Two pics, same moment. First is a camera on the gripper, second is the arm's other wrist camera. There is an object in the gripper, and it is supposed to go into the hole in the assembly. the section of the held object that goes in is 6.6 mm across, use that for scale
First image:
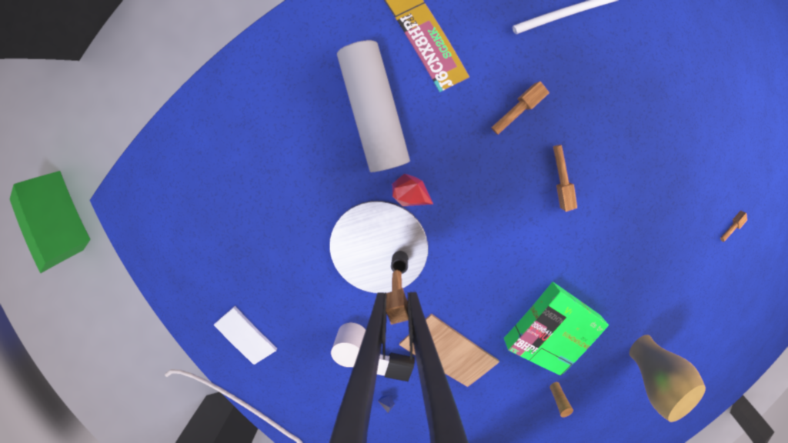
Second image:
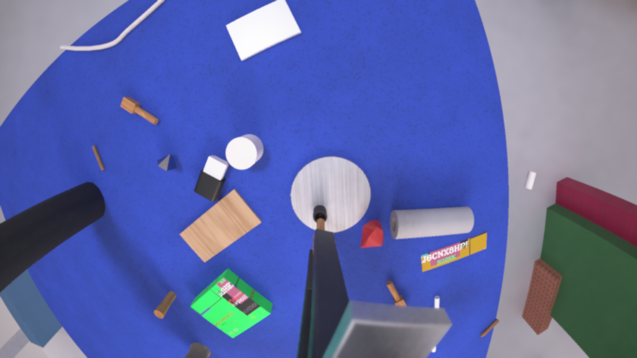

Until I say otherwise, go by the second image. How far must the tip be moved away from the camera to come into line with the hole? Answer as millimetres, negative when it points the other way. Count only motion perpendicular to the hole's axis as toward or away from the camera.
+1.2
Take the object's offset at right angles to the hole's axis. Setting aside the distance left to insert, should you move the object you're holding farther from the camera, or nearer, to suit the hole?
Farther
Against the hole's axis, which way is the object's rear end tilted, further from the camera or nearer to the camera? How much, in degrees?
further, 3°
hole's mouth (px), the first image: (399, 266)
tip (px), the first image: (396, 274)
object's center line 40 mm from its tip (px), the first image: (397, 306)
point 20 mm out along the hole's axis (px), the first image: (398, 279)
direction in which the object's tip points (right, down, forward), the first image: [0.00, -0.30, 0.95]
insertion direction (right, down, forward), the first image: [0.05, -0.29, 0.96]
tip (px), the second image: (320, 222)
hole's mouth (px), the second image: (320, 217)
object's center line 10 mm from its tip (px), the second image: (320, 227)
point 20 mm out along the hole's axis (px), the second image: (320, 227)
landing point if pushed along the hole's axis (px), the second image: (320, 216)
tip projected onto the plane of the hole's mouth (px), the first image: (397, 266)
